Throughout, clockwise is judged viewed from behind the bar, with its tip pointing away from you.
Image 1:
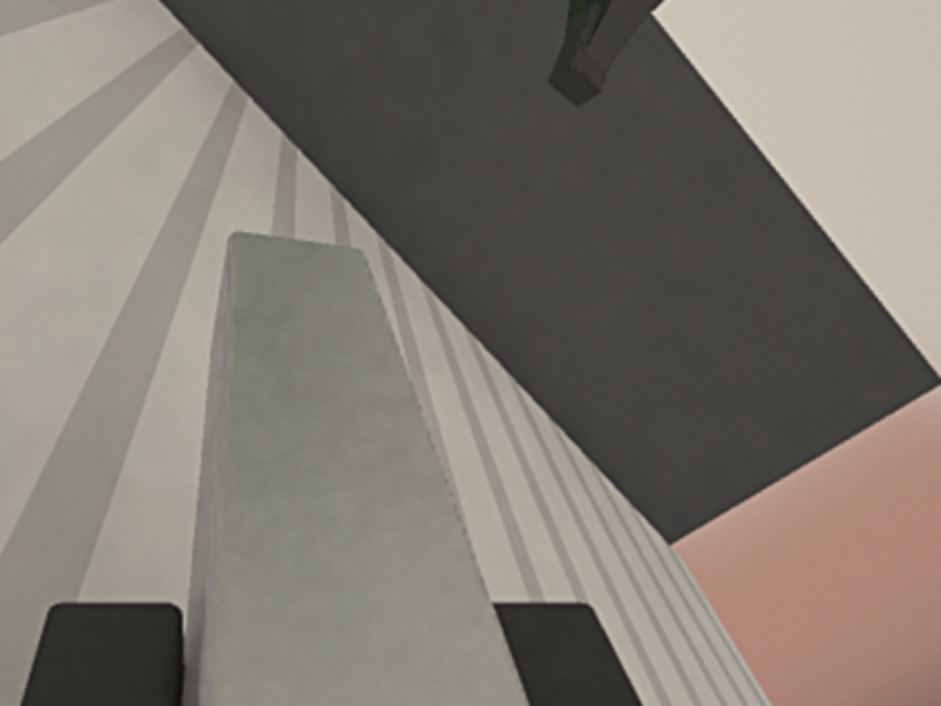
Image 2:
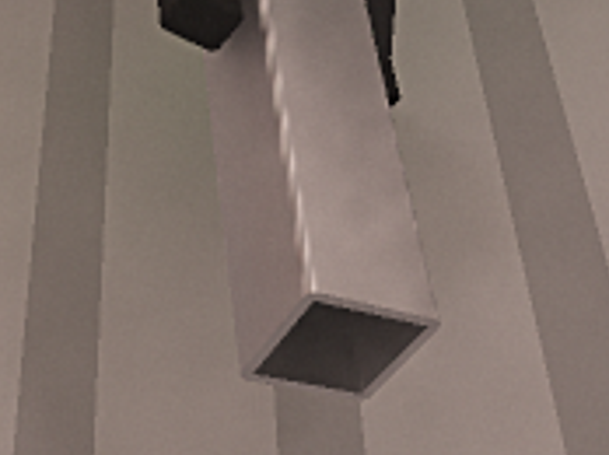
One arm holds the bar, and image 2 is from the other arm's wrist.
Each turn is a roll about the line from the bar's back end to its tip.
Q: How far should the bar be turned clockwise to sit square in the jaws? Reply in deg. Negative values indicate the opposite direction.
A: -9

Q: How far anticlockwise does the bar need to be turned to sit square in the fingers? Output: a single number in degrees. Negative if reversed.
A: +9
